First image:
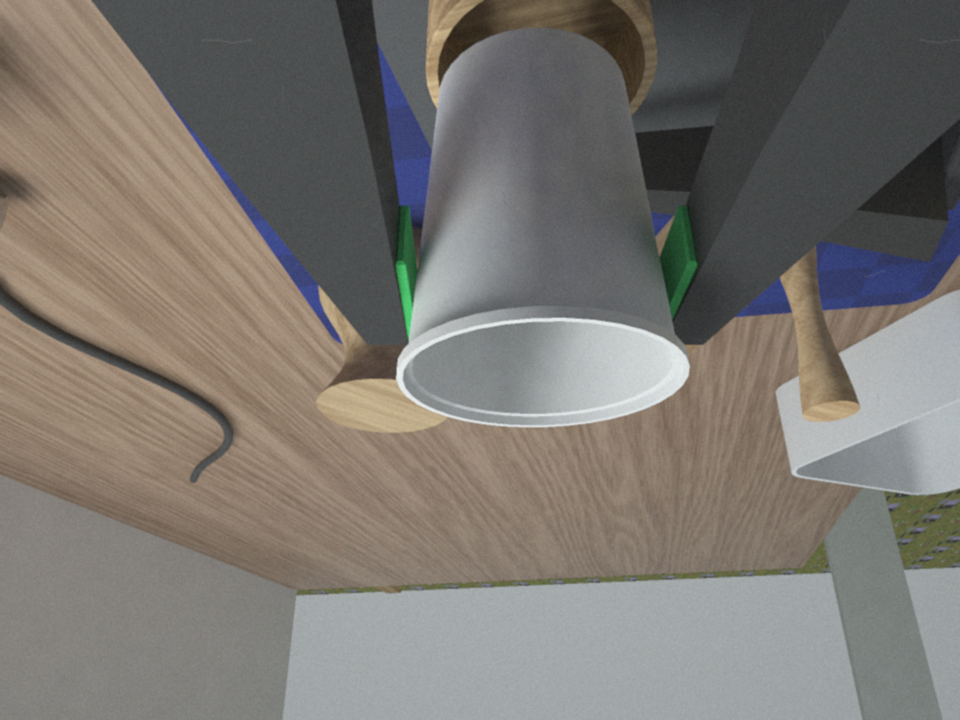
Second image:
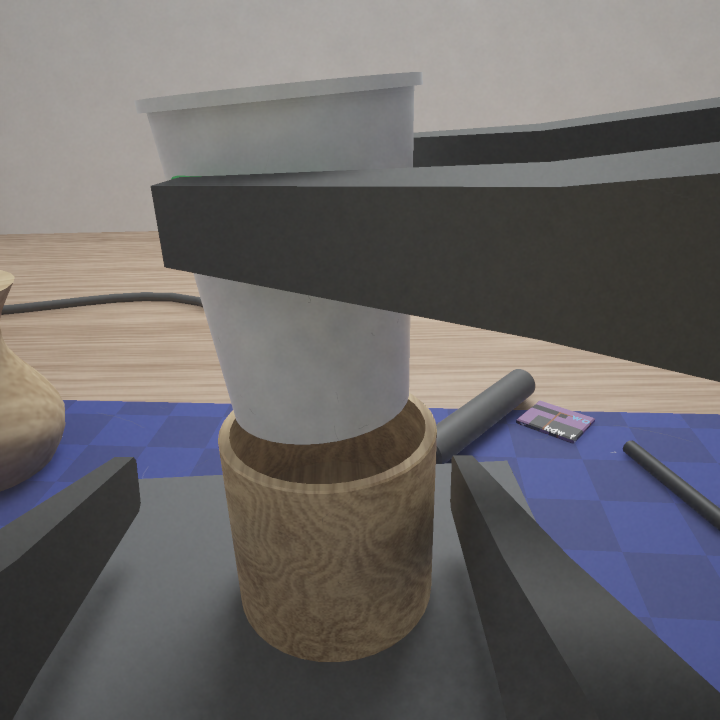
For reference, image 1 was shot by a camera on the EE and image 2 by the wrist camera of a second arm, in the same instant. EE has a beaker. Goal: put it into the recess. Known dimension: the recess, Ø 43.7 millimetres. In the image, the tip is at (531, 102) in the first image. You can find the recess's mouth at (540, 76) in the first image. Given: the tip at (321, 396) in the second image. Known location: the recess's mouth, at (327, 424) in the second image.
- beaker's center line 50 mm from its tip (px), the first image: (538, 314)
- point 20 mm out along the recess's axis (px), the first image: (544, 147)
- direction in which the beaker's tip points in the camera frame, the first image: [0.00, -0.92, 0.40]
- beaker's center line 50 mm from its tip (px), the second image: (290, 164)
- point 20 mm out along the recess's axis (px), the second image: (323, 342)
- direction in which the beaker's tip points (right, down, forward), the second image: [0.09, 0.91, 0.41]
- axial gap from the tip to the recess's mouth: 5.7 mm
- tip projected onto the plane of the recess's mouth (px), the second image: (323, 418)
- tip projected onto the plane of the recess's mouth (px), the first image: (530, 83)

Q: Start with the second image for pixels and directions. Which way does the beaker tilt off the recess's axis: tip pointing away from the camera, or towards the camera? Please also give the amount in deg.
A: towards, 1 degree

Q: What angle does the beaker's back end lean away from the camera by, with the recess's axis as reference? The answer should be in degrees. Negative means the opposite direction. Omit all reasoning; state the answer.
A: 1

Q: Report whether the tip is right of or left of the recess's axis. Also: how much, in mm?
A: left, 1.0 mm

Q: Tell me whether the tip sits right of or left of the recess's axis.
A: left

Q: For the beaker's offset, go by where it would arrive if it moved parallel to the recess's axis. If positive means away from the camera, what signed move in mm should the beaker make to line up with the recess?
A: -2.5 mm

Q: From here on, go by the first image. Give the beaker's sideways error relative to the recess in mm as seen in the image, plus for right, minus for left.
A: -2.2 mm

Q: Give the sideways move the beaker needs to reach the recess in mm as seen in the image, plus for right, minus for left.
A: +2.2 mm
